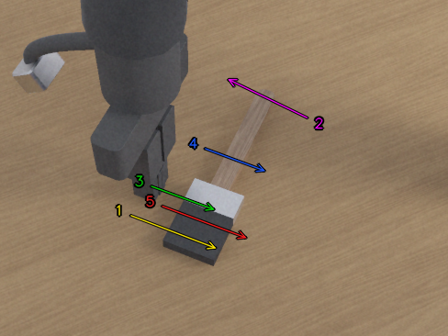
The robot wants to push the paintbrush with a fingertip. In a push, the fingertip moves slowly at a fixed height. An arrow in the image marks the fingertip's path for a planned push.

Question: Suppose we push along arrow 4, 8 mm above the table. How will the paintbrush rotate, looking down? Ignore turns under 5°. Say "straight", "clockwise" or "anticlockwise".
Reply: clockwise
